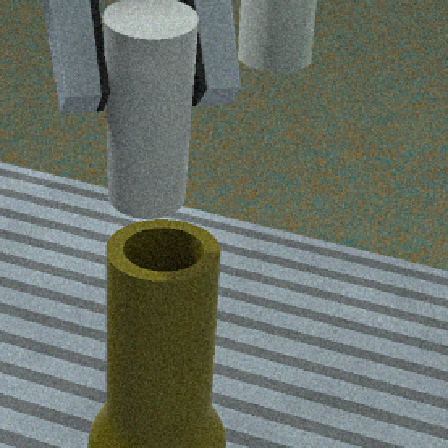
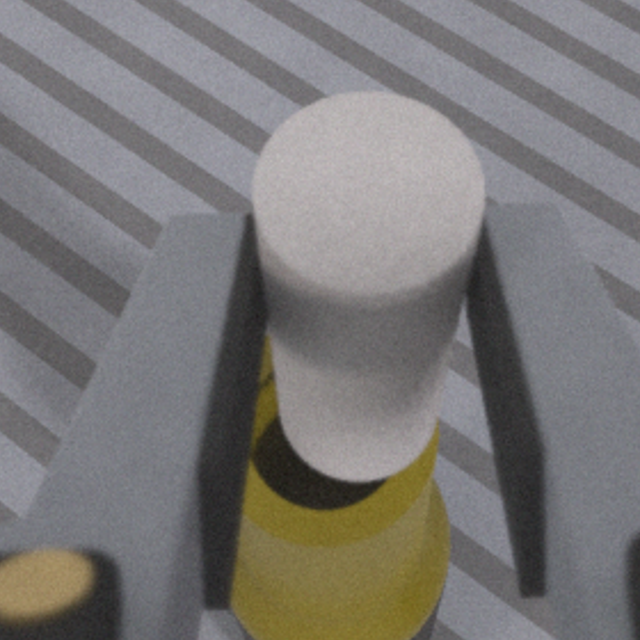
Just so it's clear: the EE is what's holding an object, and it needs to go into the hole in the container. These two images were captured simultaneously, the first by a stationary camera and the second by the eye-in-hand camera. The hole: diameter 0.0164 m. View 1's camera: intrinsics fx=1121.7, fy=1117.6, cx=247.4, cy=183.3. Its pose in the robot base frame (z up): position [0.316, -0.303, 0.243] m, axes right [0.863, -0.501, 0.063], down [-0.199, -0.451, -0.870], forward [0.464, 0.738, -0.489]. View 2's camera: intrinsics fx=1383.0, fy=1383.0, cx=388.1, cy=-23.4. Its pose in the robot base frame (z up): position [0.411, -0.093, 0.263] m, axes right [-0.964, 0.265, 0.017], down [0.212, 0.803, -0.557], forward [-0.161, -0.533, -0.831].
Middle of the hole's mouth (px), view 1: x=163, y=249
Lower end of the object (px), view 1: x=146, y=196
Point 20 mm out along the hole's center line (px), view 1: x=166, y=162
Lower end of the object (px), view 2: x=359, y=401
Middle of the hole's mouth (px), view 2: x=325, y=427
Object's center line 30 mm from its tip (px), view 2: x=366, y=248
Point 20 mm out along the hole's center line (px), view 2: x=321, y=363
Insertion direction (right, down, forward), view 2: [-0.02, 0.56, 0.83]
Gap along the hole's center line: 12.2 mm
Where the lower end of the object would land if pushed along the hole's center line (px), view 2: x=359, y=437
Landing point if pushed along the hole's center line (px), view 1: x=145, y=247

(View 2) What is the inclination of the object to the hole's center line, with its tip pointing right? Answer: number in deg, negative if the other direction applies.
-1

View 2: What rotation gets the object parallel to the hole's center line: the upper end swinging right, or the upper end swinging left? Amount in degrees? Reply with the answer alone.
Left, 1°

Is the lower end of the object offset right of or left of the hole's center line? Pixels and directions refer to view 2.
Right

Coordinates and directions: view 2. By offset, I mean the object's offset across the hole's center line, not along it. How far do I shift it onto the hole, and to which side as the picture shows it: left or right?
3.4 mm to the left

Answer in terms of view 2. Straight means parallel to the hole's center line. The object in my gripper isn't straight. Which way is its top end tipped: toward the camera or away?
Away from the camera.

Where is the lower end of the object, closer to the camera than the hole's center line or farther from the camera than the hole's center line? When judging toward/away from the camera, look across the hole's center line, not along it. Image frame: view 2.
Closer

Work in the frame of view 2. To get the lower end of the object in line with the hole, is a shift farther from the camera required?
Yes
